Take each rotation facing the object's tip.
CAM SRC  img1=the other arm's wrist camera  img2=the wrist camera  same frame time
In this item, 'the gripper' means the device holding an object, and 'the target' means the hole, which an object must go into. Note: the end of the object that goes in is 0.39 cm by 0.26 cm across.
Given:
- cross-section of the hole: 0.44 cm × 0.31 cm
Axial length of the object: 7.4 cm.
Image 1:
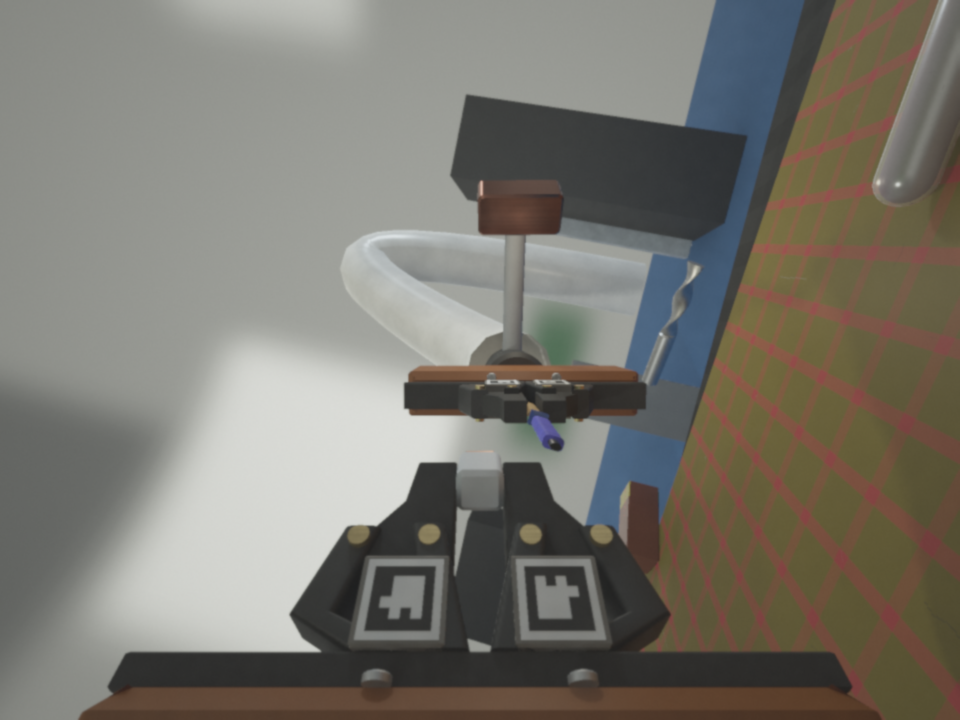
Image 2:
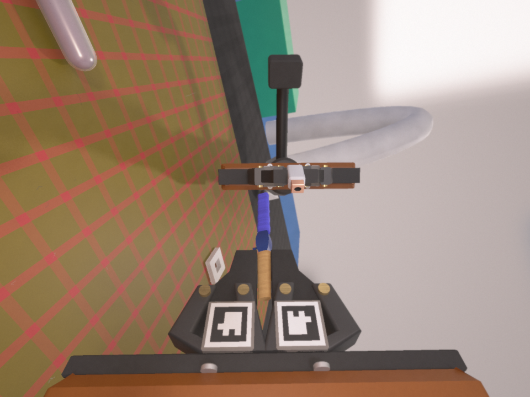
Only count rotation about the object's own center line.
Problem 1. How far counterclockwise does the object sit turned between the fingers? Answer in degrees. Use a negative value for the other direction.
-17
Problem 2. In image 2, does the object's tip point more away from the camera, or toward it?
away
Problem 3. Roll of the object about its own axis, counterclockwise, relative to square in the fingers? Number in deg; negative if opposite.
-17
